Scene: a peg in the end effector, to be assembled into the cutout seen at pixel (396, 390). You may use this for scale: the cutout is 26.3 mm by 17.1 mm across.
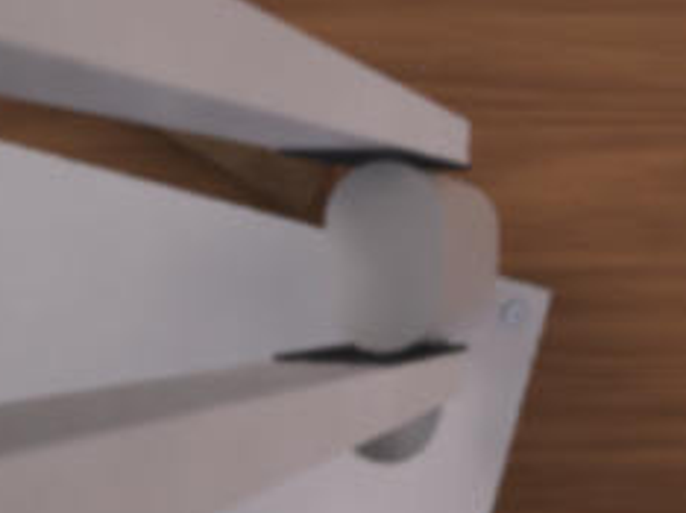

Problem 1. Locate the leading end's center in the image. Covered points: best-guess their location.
[448, 257]
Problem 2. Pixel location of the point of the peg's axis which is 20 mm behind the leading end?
[415, 256]
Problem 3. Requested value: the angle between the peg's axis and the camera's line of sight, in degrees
14
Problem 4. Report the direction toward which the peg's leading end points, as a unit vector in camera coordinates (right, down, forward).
[0.12, 0.03, 0.99]
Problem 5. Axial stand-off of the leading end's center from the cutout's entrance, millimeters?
Unclear when looking along the axis: about 0 to 19 mm. A look from the side would settle it.
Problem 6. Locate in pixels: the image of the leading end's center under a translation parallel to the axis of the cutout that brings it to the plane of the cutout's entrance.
[443, 255]
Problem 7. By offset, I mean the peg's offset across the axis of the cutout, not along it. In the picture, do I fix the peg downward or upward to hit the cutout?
Fix it downward in the picture.
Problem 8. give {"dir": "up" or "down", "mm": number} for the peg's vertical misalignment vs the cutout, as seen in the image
{"dir": "up", "mm": 23.5}
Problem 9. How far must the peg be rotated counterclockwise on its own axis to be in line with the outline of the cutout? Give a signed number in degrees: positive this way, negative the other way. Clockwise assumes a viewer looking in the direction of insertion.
-14
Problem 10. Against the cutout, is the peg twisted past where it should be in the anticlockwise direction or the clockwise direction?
anticlockwise
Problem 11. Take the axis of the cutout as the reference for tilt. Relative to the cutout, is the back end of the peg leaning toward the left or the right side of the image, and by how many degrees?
Toward the left side, 20 degrees
